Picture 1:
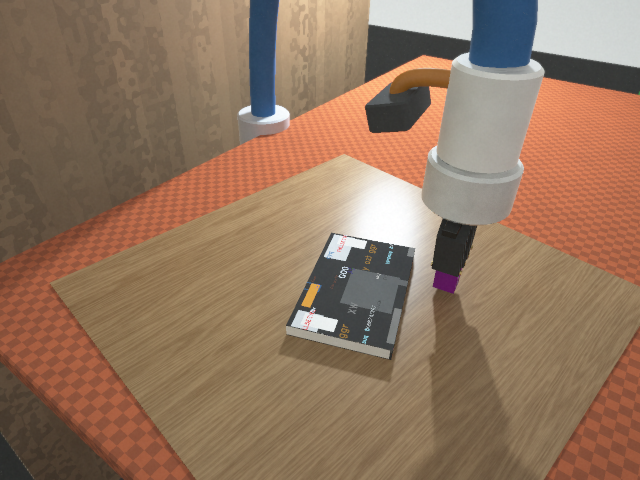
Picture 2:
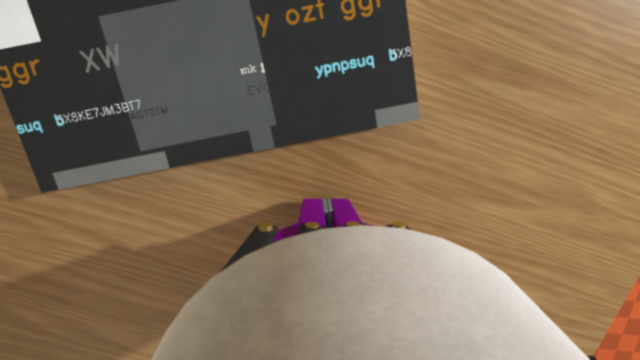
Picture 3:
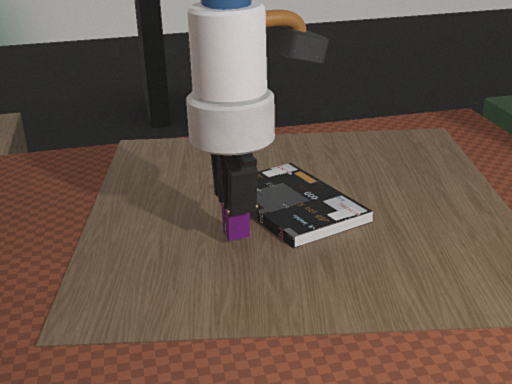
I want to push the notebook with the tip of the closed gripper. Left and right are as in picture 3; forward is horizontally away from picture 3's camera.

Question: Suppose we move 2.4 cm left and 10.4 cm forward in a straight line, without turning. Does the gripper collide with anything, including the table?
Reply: Yes.
